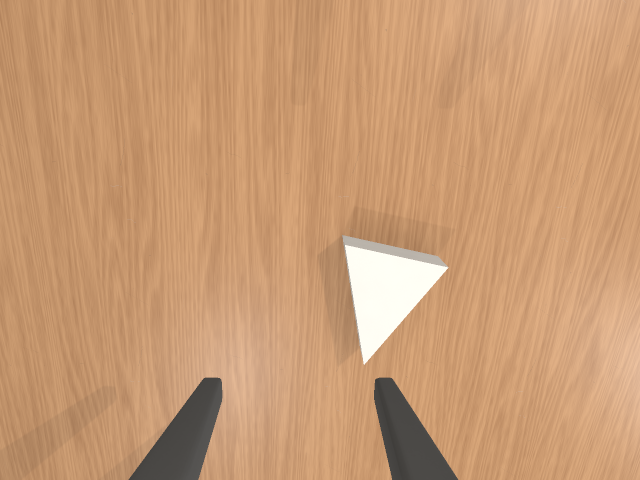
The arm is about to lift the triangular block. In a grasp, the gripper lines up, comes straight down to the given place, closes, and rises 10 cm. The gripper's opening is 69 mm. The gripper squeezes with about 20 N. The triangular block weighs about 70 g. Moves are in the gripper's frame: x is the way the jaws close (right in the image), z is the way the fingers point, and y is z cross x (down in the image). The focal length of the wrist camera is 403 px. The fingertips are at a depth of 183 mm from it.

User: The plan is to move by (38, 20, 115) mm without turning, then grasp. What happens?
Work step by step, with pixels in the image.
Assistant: Open fingertips: (307, 311) and (399, 312)
Their height above the table: 12 mm
Way in: a finger hits the triangular block at (405, 312).
Answer: A finger hits the triangular block on the way in.
